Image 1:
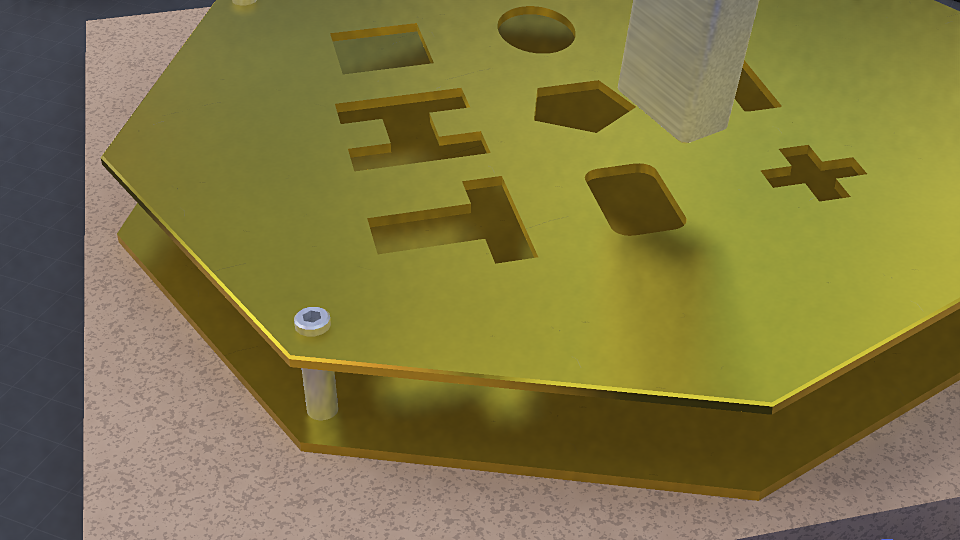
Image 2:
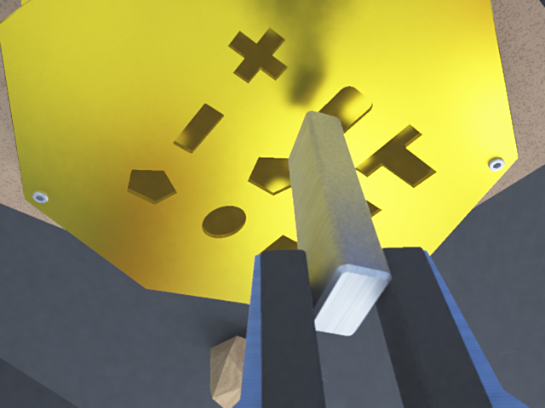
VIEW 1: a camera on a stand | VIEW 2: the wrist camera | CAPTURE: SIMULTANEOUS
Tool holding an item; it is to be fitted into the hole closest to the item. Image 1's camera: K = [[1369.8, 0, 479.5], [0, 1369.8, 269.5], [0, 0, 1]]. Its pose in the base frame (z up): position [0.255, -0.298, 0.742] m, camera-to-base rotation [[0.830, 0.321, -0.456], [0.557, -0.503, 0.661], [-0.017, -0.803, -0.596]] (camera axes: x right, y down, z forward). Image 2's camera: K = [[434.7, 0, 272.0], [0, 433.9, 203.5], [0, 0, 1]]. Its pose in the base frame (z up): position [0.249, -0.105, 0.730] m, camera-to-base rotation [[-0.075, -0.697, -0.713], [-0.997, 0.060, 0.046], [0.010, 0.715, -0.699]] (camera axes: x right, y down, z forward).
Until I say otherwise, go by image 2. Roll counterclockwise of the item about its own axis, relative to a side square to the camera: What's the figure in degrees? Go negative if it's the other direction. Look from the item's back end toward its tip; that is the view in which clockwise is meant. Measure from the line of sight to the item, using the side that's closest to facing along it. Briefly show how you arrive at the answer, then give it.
Across its tip, its midline runs from (299, 136) to (326, 143)
Square to the camera, that would run from (298, 143) to (327, 136)
So it's rolled about 31° clockwise
=> -31

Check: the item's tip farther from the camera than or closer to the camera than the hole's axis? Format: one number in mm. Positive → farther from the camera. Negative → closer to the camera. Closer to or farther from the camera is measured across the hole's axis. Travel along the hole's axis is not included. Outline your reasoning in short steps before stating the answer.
Image 2: tip at (313, 139), hole at (338, 116)
Image 1: tip at (670, 110), hole at (634, 198)
Let g be the gap along the axis, d the offset away from image 2's camera, and s the offset to the right in image 2
s ≈ -9.1 mm
In image 2 it looks 5.1 mm out along the axis: 0.58 g + 0.82 d + 0.04 s = 5.1
In image 1 it looks 15.2 mm out along the axis: 0.83 g + 0.18 d - 0.52 s = 15.2
Solving: g = 13.2 mm, d = -2.7 mm
=> -2.7

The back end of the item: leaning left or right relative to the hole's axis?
Right

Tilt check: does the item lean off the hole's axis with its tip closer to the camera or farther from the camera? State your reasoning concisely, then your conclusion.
Tip at (313, 139)
50 mm back along its center line: (337, 256)
If it were straight, that would be at (330, 277)
The difference has a component of 18.1 px closer to the camera
At about 2.73 px/mm, that's 18.1 / 2.73 = 6.6 mm
Its back end leans asin(6.6 / 50) = 8° that way, so its tip points farther from the camera
=> Farther

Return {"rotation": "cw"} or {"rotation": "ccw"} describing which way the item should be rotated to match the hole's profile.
{"rotation": "cw"}

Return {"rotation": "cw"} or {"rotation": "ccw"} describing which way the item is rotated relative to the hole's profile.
{"rotation": "ccw"}

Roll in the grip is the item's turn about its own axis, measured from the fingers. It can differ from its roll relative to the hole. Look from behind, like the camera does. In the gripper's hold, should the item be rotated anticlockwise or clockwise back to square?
It should be rotated anticlockwise by 18 degrees.

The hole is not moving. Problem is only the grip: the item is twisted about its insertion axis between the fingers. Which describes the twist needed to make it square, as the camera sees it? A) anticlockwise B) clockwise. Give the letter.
A

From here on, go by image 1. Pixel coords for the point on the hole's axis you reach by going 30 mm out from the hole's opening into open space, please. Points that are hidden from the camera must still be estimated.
(643, 39)

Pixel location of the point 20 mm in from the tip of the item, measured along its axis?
(692, 8)

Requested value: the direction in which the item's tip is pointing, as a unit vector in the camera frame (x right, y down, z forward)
[-0.08, 0.74, 0.67]

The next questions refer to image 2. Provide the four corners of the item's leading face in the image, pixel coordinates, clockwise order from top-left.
(309, 111), (337, 119), (316, 166), (290, 159)

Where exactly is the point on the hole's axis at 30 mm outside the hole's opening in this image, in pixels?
(351, 178)

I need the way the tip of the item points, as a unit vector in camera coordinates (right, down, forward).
[-0.03, -0.61, 0.79]

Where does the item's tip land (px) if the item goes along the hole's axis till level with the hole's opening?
(309, 115)

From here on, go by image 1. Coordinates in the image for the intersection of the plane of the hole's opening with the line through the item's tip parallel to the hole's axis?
(666, 175)
